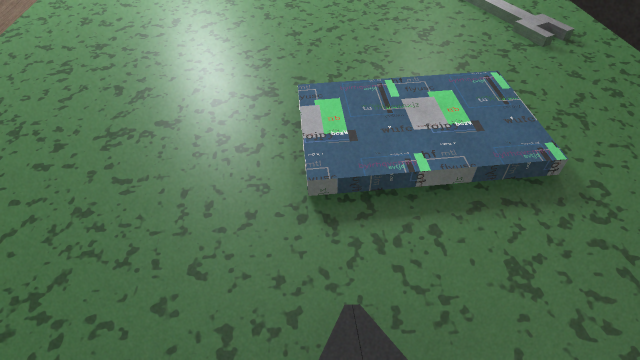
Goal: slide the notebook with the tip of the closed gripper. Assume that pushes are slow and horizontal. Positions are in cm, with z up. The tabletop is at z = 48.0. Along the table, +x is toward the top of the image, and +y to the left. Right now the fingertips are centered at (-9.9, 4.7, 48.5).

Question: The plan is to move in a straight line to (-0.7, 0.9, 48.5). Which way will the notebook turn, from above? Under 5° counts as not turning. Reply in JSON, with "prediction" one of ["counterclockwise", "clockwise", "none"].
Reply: {"prediction": "none"}

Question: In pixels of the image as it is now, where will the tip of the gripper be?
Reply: (410, 149)

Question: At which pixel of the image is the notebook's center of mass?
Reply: (415, 125)

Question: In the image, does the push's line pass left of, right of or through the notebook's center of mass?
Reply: Through it

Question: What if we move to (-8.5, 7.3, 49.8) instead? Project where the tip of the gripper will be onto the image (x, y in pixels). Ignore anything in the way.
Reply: (284, 263)

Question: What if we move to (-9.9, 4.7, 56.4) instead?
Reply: (366, 166)

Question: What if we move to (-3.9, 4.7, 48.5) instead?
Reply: (344, 193)

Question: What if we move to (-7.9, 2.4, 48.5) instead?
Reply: (403, 265)
